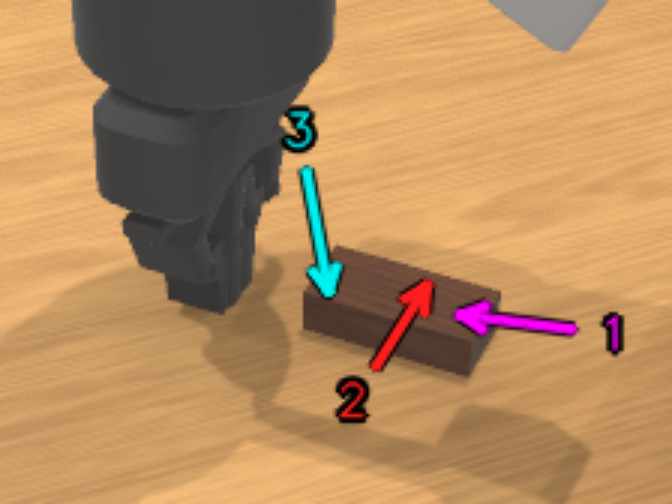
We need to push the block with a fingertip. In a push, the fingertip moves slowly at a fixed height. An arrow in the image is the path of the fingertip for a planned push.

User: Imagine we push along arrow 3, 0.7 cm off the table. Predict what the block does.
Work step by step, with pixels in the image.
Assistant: The push goes from [306, 171] to [328, 292].
In the image, it goes mostly down.
The center of mass is at [401, 310].
The push's line passes left of the center of mass.
Pushing down, left of the center of mass, turns it counterclockwise.
Answer: It slides, and turns counterclockwise by about 35° (seen from above).
